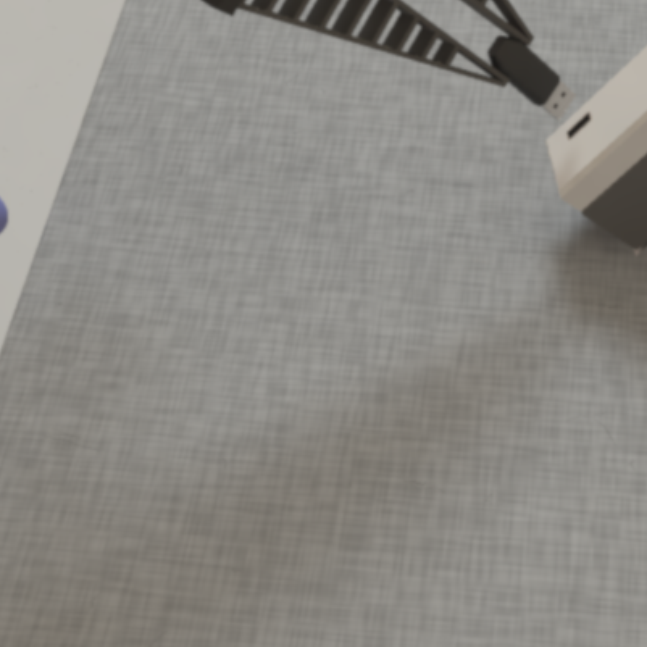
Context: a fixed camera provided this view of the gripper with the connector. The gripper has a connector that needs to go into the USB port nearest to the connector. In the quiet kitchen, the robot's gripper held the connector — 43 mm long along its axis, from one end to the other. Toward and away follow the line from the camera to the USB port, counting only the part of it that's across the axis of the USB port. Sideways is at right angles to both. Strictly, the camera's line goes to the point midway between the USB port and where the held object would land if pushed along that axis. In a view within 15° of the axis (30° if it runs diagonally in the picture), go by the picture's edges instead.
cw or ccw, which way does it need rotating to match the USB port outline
cw

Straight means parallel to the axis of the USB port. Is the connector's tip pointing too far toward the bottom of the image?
Yes

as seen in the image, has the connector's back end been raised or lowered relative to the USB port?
it's been raised.

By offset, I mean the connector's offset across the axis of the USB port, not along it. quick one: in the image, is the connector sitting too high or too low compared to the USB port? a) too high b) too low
a

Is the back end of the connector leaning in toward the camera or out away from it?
toward
